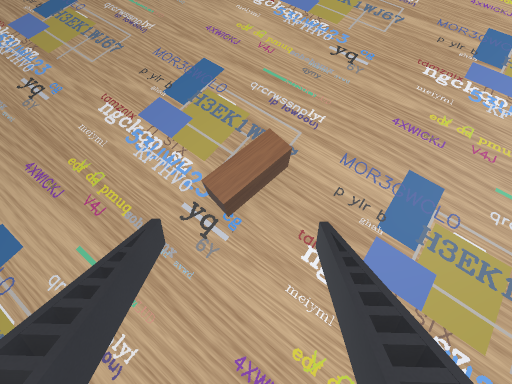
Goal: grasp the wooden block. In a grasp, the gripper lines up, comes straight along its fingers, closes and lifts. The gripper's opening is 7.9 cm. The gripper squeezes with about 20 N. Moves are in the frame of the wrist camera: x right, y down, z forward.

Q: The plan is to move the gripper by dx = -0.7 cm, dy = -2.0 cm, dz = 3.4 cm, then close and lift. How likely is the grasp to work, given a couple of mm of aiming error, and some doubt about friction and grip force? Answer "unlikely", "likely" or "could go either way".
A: unlikely

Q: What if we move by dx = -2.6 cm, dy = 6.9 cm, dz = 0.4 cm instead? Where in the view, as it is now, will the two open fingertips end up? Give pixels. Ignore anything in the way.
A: (116, 359) and (265, 363)

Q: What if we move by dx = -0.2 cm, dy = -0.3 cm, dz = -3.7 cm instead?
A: (115, 241) and (338, 245)

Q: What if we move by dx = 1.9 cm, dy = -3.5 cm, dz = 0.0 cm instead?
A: (199, 162) and (354, 164)

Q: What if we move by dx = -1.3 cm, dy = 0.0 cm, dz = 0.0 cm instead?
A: (137, 230) and (291, 233)

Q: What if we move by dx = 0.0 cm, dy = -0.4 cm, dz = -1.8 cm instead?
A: (147, 228) and (328, 231)

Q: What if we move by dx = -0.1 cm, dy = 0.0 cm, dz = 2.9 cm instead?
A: (180, 223) and (304, 226)
